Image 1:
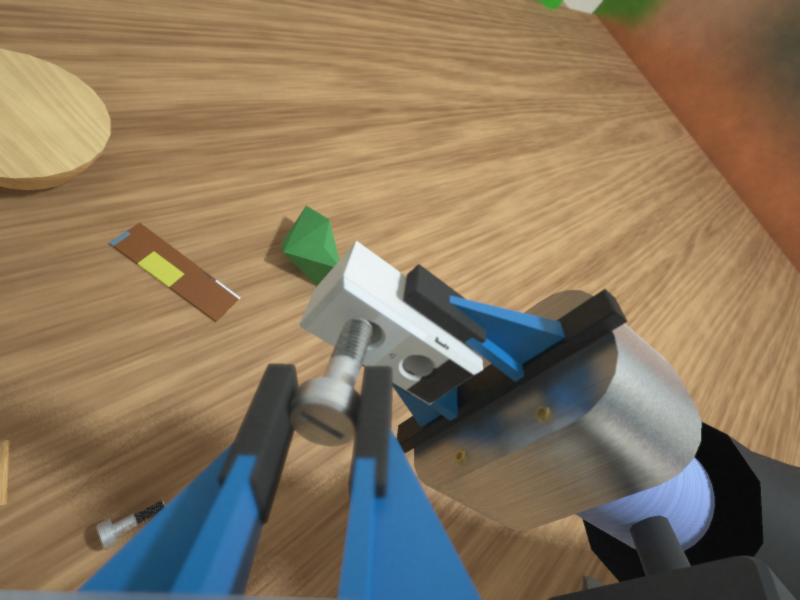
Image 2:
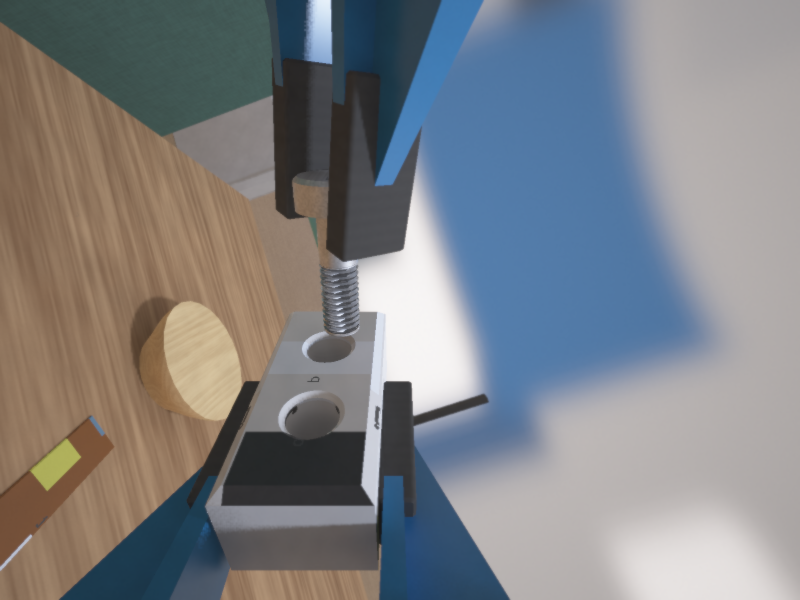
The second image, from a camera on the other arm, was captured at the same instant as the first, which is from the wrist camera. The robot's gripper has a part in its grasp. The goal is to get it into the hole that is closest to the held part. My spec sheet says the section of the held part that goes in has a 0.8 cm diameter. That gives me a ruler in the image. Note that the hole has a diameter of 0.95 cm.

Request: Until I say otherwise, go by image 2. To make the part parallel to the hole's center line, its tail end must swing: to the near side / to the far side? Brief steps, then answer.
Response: Leading end at x=342, y=328
10 mm back along its center line: x=339, y=286
If it were straight, that would be at x=338, y=288
The difference has a component of 1.7 px to the far side
At about 2.3 px/mm, that's 1.7 / 2.3 = 0.7 mm
Its tail end leans asin(0.7 / 10) = 4° that way, so its leading end points to the near side
Answer: near side
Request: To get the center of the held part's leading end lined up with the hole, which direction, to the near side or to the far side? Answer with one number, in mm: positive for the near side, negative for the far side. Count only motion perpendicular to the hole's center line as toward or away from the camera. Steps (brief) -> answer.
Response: Image 2: leading end at x=342, y=328, hole at x=329, y=345
Image 1: leading end at x=358, y=328, hole at x=365, y=335
Let g be the gap along the axis, d the offset away from image 2's camera, and s the offset to the right in image 2
s ≈ 3.2 mm
In image 2 it looks 3.4 mm out along the axis: 0.8 g + 0.59 d - 0.01 s = 3.4
In image 1 it looks -2.3 mm across the axis (right is positive): -0.97 d + 0.25 s = -2.3
Solving: g = 1.9 mm, d = 3.2 mm
Answer: 3.2
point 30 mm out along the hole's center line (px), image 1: x=343, y=426
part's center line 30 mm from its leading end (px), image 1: x=325, y=415
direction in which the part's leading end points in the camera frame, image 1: [0.15, -0.56, 0.82]
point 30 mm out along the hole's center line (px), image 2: x=313, y=209
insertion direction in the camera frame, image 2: [0.00, 0.86, 0.51]
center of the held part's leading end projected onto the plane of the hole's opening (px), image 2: x=342, y=335
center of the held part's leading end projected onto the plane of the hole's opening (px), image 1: x=359, y=323
